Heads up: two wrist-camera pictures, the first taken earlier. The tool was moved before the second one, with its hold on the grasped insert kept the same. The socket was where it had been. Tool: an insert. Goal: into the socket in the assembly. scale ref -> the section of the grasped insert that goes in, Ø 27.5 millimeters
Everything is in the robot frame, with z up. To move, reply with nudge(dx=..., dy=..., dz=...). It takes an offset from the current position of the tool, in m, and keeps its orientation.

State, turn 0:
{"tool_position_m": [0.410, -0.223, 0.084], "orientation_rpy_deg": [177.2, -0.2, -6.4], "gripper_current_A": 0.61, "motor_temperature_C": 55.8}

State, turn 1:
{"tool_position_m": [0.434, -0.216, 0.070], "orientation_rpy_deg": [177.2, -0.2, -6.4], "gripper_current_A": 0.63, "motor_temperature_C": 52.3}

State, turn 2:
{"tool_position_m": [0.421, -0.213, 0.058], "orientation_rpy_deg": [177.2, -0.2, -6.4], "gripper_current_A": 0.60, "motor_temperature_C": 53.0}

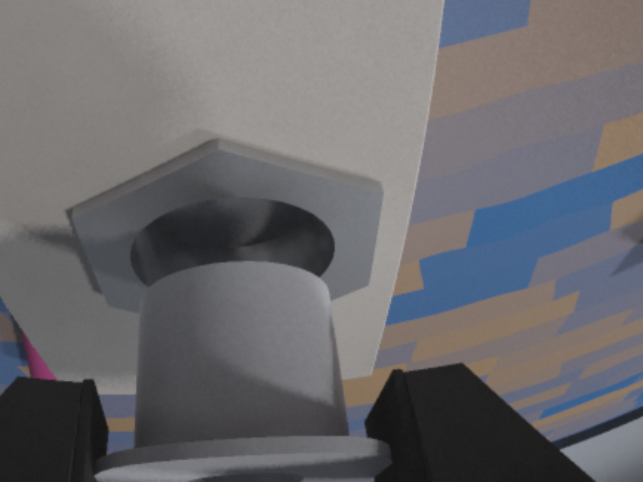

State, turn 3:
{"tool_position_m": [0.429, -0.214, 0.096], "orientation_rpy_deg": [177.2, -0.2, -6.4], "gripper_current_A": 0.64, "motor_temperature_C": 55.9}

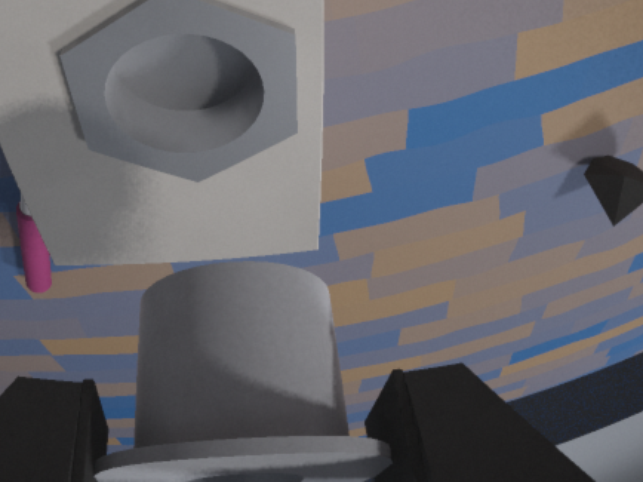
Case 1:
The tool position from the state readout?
[0.429, -0.214, 0.096]

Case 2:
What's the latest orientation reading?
[177.2, -0.2, -6.4]

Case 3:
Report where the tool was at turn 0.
[0.410, -0.223, 0.084]
